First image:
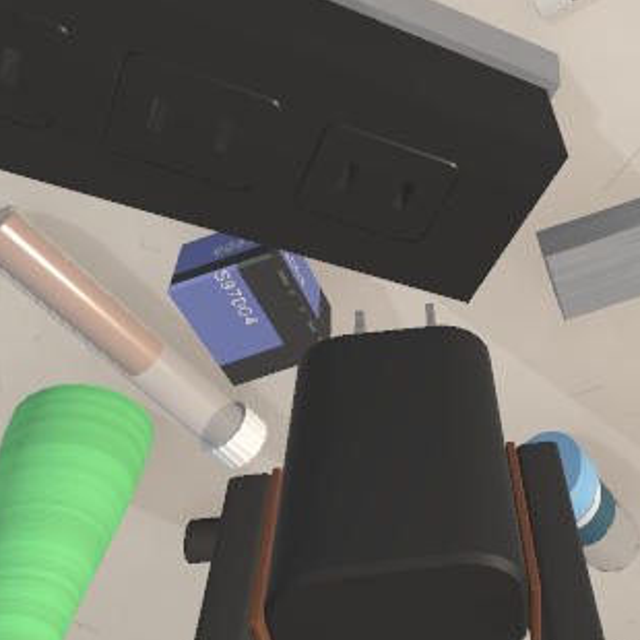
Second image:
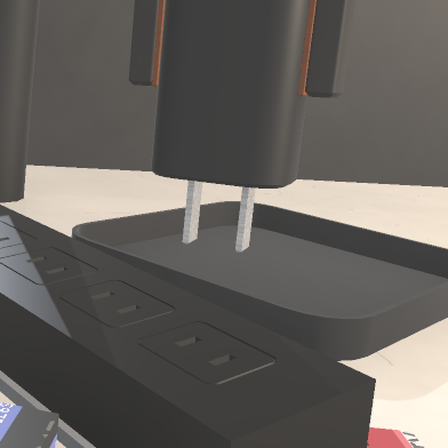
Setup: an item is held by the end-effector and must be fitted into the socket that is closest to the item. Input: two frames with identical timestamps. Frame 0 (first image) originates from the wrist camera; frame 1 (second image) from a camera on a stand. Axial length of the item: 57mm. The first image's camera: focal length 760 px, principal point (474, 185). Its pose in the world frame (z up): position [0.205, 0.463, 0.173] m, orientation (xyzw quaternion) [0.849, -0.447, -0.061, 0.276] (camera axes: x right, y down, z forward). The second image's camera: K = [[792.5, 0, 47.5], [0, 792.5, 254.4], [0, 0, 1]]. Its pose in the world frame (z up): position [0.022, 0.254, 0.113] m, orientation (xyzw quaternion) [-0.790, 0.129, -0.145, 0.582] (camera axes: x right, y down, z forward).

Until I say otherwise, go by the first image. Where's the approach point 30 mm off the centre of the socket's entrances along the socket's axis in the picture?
(374, 288)
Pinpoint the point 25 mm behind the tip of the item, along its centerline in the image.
(397, 423)
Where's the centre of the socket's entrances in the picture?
(376, 186)
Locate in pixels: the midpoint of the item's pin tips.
(396, 319)
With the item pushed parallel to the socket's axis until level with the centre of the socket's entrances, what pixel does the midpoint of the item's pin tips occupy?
(394, 211)
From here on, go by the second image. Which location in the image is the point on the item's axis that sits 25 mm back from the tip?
(226, 139)
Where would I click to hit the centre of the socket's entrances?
(205, 350)
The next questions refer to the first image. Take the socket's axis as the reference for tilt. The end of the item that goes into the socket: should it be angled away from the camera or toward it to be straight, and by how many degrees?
Toward the camera, 7°
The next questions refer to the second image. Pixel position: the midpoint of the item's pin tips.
(215, 245)
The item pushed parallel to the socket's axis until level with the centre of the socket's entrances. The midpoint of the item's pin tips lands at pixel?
(208, 364)
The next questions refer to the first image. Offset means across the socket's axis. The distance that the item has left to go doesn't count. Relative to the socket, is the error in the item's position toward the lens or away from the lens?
Away from the lens
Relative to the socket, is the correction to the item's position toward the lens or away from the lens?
Toward the lens
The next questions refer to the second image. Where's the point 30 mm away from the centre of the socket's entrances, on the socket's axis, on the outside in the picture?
(211, 240)
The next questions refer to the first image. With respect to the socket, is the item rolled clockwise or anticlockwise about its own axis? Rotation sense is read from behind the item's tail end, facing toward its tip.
Anticlockwise
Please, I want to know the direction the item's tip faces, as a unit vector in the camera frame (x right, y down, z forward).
[-0.10, -0.50, 0.86]
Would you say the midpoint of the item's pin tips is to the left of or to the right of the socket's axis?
Right
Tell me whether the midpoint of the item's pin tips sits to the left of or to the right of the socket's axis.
Right
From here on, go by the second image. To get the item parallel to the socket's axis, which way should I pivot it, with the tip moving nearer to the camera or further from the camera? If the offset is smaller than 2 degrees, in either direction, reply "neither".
Further
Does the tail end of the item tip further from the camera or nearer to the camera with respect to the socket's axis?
Further
